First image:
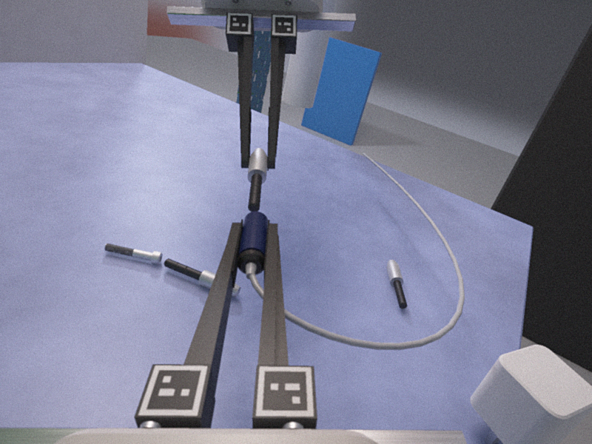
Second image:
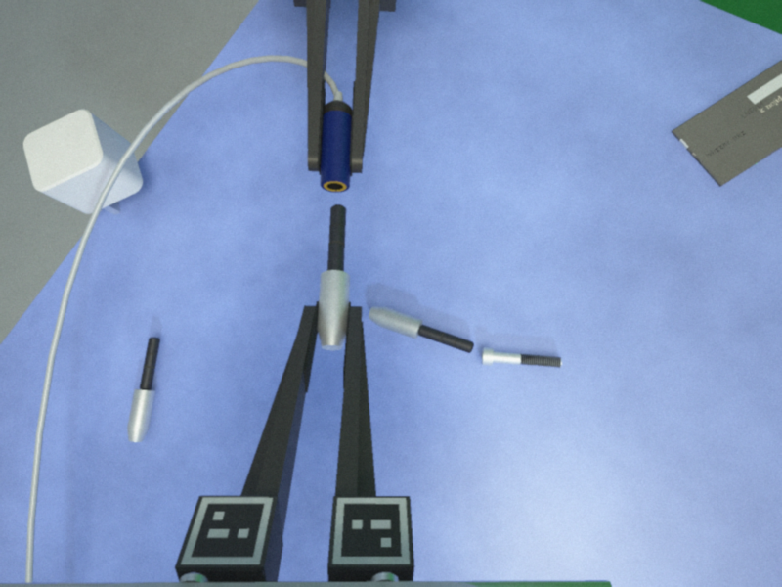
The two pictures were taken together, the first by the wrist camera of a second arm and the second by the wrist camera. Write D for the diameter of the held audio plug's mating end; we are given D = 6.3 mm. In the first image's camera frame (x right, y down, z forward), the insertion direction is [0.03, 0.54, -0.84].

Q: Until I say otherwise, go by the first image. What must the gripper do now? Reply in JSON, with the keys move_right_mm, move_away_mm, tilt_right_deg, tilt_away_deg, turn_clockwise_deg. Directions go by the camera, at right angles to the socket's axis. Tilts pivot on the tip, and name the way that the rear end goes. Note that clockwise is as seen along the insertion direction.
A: {"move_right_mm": 2.0, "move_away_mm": 1.3, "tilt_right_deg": 1, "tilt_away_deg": 8, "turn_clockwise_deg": 0}
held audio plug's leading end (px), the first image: (253, 208)
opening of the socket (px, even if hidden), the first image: (256, 221)
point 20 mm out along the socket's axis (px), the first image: (258, 201)
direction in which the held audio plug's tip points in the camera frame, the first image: [0.02, 0.64, -0.76]
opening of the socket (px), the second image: (335, 186)
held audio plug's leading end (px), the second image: (338, 207)
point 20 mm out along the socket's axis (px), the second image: (333, 232)
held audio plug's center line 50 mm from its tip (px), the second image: (332, 326)
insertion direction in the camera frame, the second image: [0.01, -0.97, 0.24]
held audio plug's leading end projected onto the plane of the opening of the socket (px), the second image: (339, 185)
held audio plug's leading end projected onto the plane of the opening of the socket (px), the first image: (252, 218)

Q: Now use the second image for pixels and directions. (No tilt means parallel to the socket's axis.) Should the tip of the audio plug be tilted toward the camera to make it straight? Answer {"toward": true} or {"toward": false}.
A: {"toward": true}

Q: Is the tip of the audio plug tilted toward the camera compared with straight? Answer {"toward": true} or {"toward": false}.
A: {"toward": false}
